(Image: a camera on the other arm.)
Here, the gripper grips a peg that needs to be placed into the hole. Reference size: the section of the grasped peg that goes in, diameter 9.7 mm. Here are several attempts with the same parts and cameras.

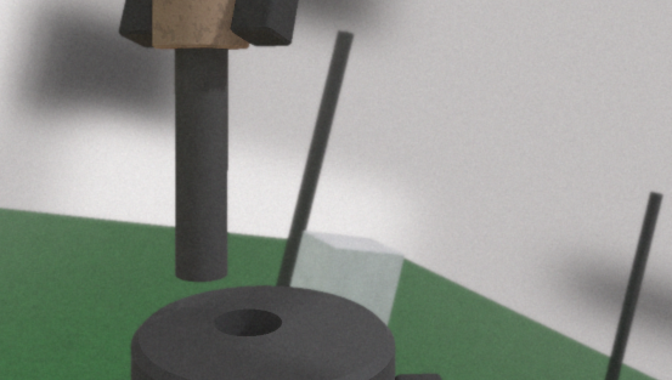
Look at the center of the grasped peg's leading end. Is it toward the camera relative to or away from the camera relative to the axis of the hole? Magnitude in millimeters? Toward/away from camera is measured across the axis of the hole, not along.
Away, 5 mm
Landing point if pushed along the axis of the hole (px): (202, 311)

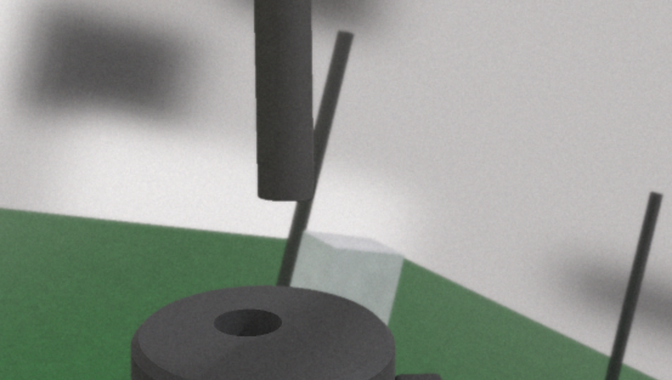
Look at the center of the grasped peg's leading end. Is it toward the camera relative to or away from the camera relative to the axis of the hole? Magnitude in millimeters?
Toward, 3 mm
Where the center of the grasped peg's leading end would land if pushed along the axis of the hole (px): (286, 329)

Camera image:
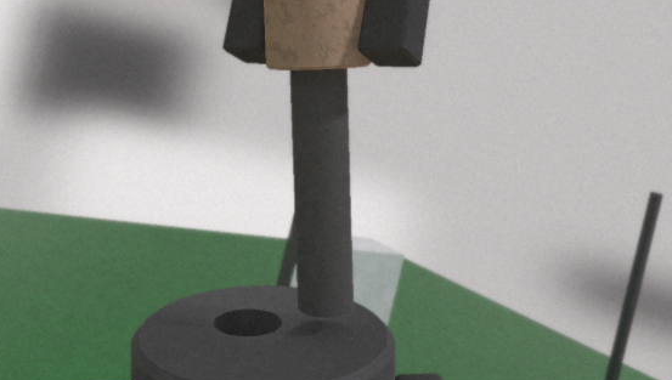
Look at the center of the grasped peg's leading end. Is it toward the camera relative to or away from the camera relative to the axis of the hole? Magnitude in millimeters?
Toward, 2 mm
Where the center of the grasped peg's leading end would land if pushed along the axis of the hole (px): (325, 328)

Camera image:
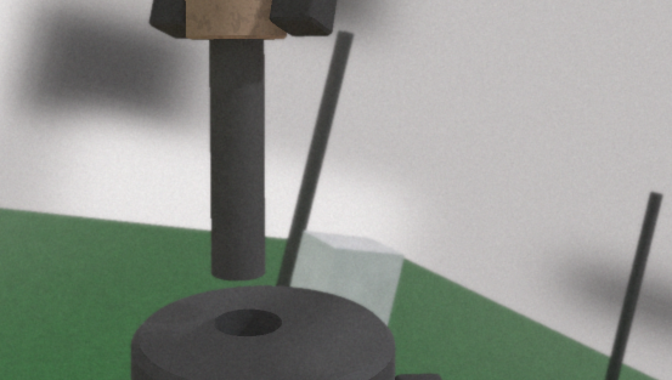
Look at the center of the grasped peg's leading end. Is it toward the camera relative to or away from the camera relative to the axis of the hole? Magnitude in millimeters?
Away, 1 mm
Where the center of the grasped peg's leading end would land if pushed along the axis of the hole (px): (238, 319)

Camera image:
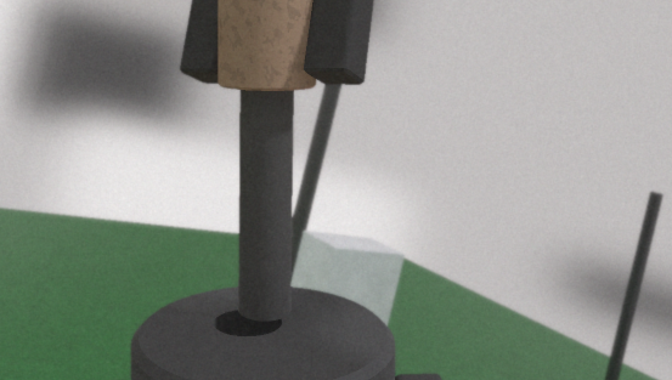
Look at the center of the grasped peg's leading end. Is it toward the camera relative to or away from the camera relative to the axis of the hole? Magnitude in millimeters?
Away, 5 mm
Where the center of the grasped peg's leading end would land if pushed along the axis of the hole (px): (264, 311)
